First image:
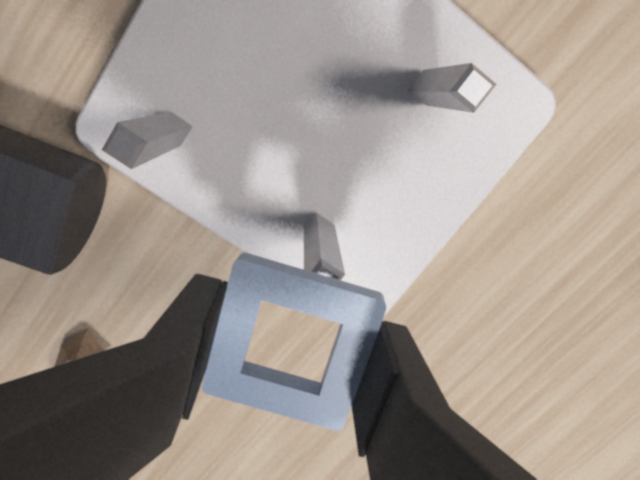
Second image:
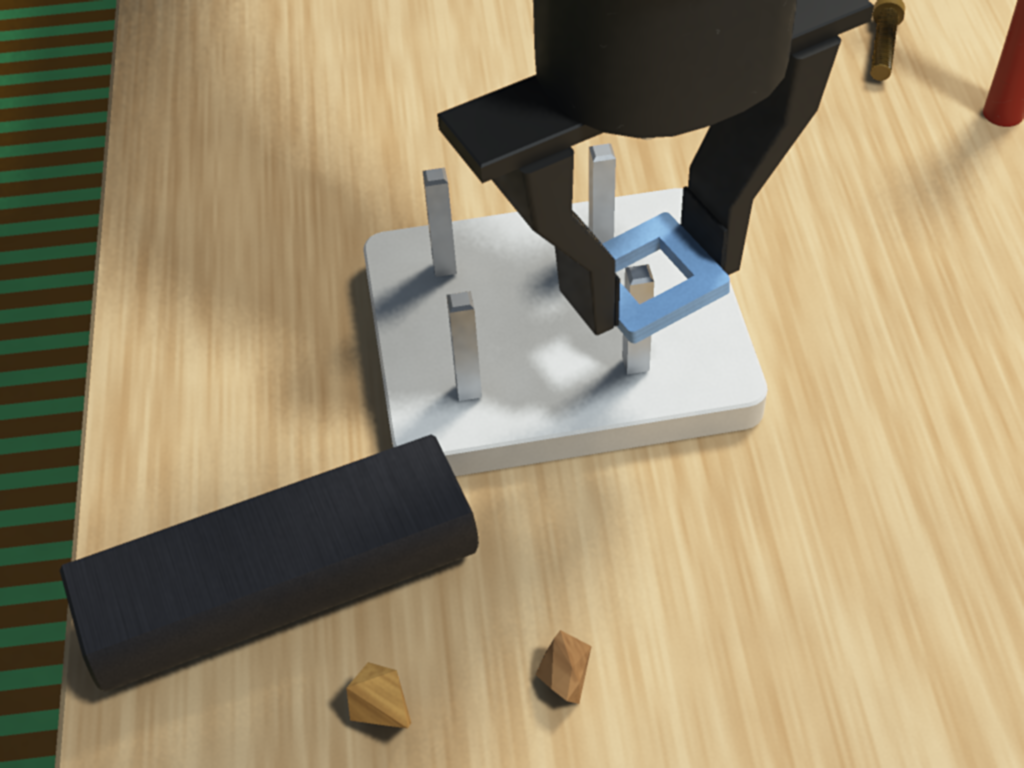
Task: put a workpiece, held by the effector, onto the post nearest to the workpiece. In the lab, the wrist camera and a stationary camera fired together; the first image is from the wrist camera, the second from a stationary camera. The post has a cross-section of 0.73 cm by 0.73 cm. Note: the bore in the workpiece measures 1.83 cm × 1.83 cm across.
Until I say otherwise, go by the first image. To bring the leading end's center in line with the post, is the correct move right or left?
right
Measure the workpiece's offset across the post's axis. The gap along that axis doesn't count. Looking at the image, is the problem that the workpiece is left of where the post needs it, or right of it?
It's left of it.
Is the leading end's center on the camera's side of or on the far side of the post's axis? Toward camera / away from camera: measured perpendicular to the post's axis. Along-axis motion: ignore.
far side
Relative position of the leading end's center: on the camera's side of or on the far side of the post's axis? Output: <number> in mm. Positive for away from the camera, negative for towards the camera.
10.3
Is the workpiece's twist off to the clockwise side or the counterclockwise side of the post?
counterclockwise
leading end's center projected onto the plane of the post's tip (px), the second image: [649, 303]
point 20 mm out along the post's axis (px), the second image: [641, 224]
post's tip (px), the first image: [324, 279]
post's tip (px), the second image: [639, 271]
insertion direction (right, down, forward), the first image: [-0.03, -0.32, 0.95]
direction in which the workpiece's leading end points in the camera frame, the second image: [0.13, 0.61, 0.79]
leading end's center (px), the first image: [293, 337]
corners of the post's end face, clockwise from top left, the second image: [629, 267], [646, 264], [650, 276], [633, 279]
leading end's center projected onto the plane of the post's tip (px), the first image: [294, 318]
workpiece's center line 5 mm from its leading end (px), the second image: [649, 271]
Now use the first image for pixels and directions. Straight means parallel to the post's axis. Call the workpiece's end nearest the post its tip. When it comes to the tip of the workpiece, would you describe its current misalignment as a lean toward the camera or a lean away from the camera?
Away
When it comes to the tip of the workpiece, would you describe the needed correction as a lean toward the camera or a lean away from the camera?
Toward
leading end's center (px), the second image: [650, 282]
